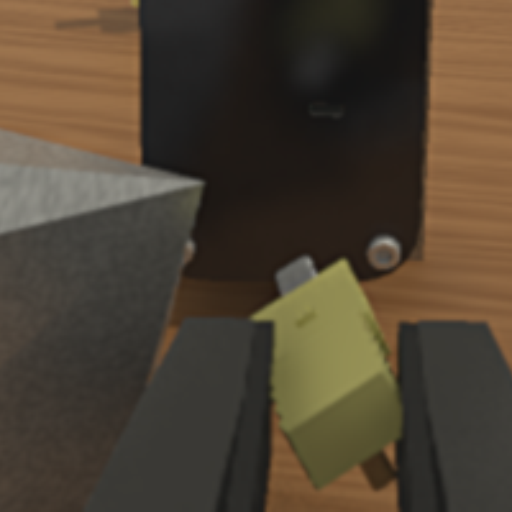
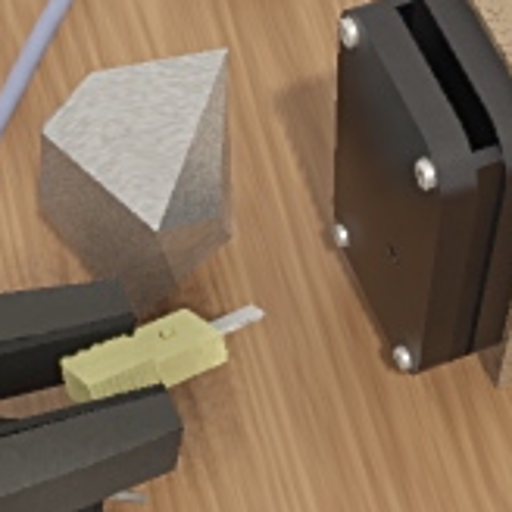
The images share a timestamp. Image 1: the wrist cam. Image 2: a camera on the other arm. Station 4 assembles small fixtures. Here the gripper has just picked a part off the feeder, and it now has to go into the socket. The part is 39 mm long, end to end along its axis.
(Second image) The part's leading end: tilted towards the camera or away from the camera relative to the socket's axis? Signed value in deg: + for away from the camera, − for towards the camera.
15
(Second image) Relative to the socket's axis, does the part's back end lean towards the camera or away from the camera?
towards
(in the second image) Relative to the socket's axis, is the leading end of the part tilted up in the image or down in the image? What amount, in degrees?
up, 4°
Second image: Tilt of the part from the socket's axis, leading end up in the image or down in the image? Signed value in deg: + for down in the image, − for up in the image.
-4
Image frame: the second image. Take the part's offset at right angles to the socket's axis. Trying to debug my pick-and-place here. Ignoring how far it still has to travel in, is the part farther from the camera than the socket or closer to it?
Farther
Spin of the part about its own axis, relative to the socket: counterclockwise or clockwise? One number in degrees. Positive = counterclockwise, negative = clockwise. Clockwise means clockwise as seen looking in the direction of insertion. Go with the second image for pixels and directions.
28
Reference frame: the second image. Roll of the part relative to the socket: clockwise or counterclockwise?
counterclockwise
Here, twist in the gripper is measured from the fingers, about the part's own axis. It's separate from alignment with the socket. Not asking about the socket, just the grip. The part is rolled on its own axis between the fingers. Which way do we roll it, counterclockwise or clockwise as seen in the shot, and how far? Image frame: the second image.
Clockwise, 29°
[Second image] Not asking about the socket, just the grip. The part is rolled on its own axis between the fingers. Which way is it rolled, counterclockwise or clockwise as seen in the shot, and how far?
Counterclockwise, 29°
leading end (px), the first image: x=293, y=268
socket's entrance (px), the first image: x=327, y=110
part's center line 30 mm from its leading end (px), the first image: x=334, y=385
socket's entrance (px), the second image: x=393, y=255
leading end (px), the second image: x=257, y=310
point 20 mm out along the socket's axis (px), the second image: x=294, y=290
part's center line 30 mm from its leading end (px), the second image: x=121, y=371
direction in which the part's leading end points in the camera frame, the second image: [0.81, -0.44, 0.39]
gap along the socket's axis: 26.1 mm
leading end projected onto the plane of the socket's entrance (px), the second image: x=383, y=266
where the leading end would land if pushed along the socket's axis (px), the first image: x=301, y=163
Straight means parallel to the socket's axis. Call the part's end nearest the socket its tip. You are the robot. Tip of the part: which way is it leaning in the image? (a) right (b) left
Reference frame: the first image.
b
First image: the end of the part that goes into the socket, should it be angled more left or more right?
right
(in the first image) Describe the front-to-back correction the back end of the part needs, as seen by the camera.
Leaning away from the camera
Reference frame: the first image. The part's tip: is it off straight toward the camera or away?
Away, by 12°.
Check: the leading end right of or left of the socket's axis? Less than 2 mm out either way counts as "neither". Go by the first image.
left
